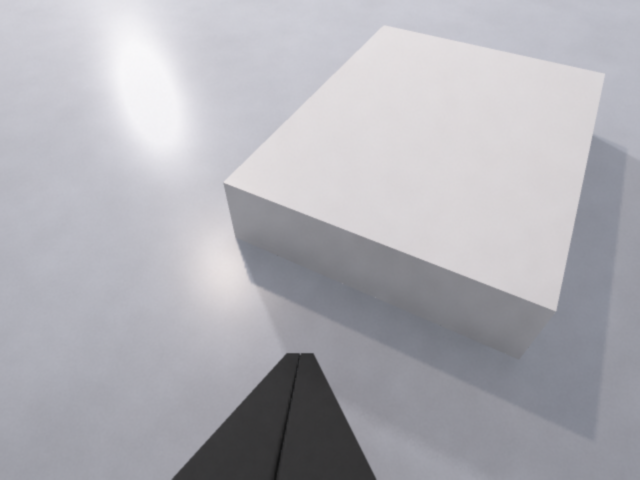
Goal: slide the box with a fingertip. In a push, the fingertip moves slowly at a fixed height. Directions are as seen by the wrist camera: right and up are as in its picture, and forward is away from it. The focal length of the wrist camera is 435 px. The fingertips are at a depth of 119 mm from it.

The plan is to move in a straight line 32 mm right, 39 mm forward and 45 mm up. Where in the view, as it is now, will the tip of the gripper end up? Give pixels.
[392, 219]

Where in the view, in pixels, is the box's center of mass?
[434, 149]

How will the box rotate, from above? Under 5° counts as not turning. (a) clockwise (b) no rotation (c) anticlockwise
b

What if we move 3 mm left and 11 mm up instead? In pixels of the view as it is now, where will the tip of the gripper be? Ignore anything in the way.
[289, 336]

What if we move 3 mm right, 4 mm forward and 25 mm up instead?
[310, 285]

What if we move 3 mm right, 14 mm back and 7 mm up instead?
[311, 365]

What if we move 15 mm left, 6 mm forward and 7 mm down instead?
[247, 395]
